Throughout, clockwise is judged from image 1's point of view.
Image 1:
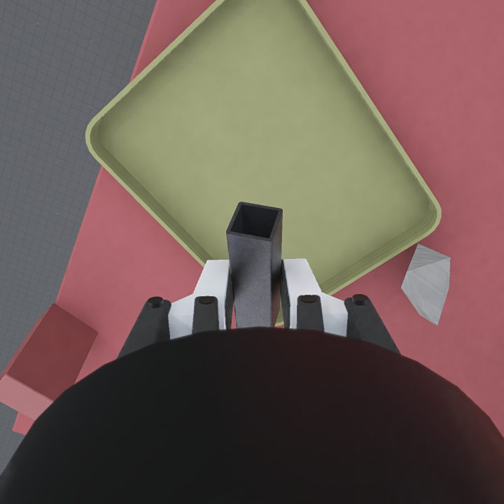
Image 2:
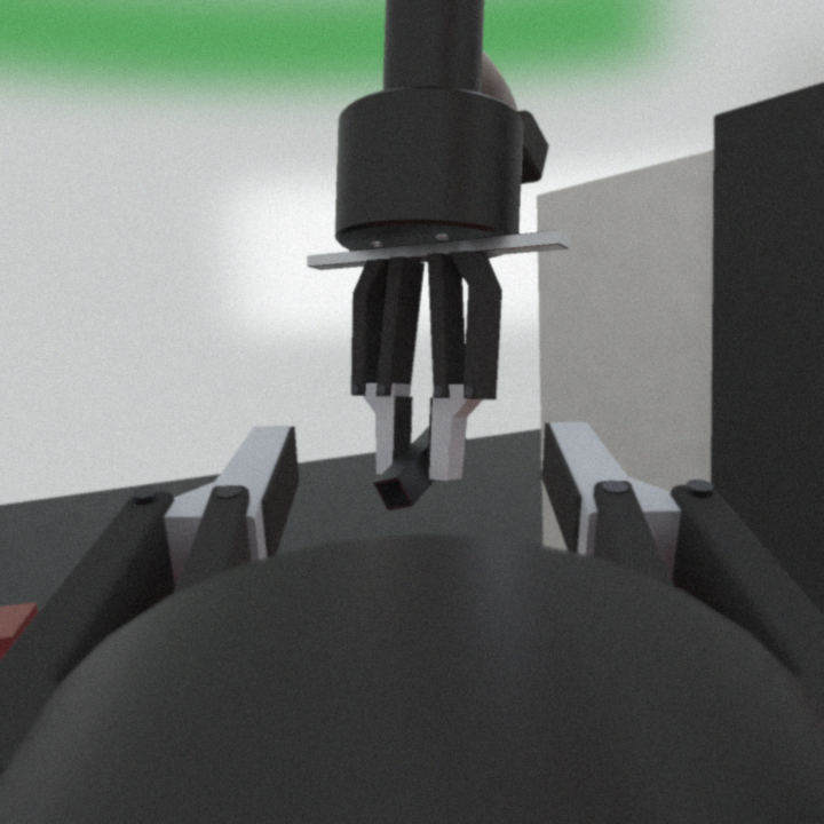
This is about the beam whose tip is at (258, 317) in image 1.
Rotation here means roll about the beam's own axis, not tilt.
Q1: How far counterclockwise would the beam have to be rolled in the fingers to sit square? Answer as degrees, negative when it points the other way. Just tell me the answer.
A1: +16.2
